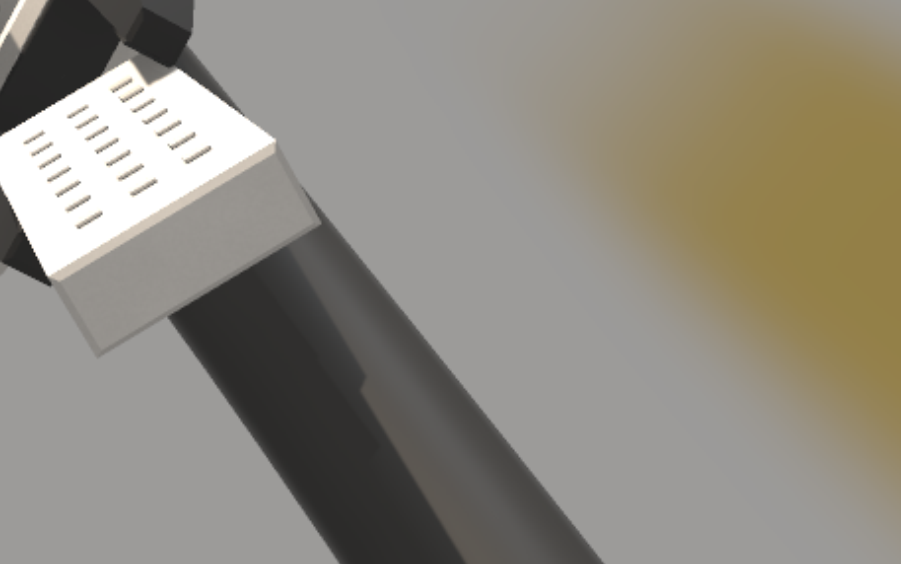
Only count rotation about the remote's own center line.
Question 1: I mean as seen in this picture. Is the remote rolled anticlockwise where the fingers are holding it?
no

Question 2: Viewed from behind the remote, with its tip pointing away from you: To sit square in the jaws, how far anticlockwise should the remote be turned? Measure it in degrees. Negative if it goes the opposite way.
-32

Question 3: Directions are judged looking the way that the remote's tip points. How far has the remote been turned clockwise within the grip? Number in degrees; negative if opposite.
-32
